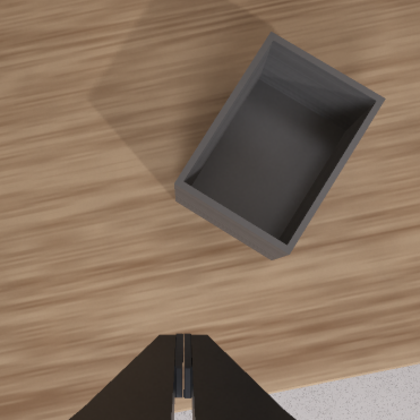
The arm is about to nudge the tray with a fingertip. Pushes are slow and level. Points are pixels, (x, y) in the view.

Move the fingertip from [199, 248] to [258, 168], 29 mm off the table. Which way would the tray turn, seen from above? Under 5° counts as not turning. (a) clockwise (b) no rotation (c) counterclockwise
b

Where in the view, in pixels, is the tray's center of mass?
[269, 157]
